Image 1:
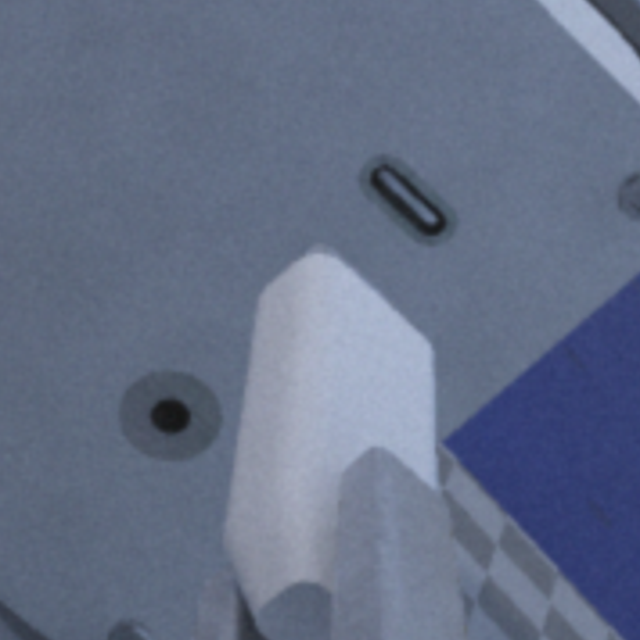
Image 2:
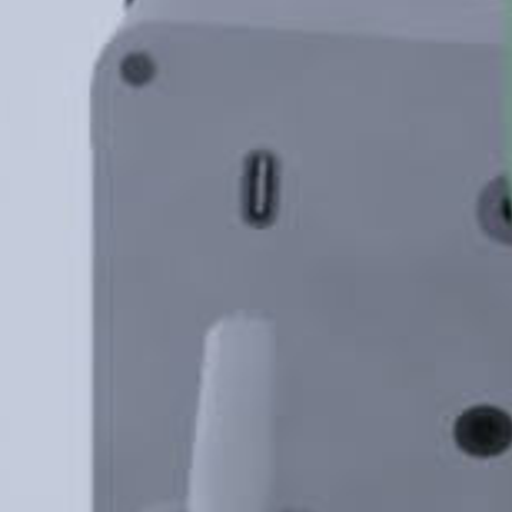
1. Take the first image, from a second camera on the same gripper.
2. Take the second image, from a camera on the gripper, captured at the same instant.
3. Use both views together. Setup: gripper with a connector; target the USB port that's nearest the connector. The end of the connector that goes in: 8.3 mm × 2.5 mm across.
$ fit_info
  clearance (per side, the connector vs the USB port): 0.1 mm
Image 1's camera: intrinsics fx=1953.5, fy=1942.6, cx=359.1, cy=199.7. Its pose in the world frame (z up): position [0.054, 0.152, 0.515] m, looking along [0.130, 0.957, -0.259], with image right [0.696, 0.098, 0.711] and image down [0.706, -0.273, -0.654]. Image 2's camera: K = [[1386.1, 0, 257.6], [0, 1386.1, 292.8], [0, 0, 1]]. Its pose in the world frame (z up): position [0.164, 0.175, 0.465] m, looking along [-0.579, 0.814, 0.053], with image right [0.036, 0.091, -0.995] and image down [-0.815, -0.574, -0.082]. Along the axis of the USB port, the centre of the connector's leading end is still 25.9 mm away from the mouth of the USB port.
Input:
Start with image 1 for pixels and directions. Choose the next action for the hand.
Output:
Swing the connector's tail end 2 degrees to the right and 3 degrees nearer to the camera, pivoting on its leading end. Shift the connector 5.1 mm to the right and 4.3 mm further from the camera. Then guide it straight in.
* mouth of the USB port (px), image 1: [408, 200]
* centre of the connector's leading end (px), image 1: [349, 283]
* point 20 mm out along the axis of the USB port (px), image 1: [417, 298]
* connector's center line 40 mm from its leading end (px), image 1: [329, 618]
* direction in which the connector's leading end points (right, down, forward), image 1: [0.02, -0.43, 0.90]
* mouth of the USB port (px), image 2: [260, 188]
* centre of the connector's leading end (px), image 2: [245, 341]
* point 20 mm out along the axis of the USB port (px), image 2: [244, 259]
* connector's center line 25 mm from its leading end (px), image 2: [237, 473]
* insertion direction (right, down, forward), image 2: [0.08, -0.44, 0.89]
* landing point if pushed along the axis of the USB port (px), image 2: [265, 239]
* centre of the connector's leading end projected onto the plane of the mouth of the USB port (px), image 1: [347, 158]
